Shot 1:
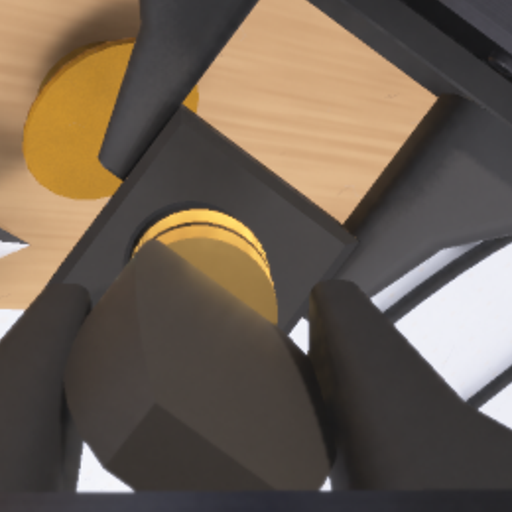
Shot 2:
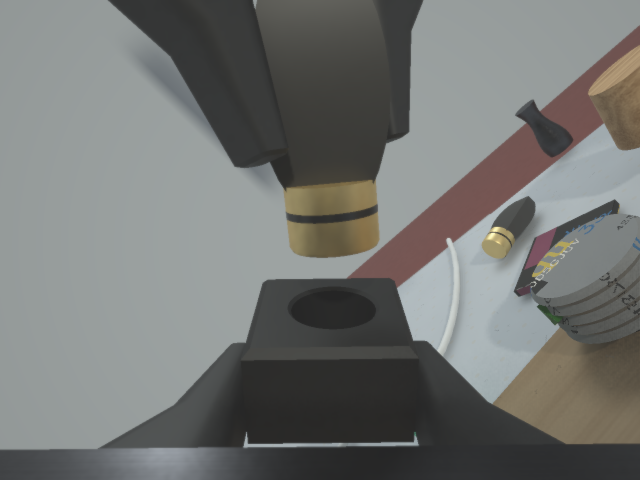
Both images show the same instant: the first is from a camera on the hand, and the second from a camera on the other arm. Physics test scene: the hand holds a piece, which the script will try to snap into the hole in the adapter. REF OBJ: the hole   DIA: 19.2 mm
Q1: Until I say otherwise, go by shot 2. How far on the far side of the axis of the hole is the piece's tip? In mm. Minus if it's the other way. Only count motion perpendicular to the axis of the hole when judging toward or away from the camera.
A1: -2

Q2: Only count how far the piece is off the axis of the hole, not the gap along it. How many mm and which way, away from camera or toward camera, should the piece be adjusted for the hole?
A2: 2 mm away from the camera.

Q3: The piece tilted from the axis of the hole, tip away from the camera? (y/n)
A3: no

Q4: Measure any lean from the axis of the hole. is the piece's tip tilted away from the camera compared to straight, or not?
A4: no

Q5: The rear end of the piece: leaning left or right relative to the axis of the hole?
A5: left

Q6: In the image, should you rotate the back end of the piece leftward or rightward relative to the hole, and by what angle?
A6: Rightward, 4°
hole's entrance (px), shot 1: (190, 269)
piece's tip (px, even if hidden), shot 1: (198, 275)
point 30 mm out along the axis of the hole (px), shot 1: (190, 318)
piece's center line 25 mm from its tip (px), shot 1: (200, 351)
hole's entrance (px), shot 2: (333, 306)
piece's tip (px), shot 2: (334, 245)
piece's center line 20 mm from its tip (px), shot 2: (326, 149)
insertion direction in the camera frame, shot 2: [0.02, 0.94, 0.34]
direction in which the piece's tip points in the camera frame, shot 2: [0.09, 0.97, 0.24]
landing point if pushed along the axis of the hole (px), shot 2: (335, 311)
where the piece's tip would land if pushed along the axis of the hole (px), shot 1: (198, 255)
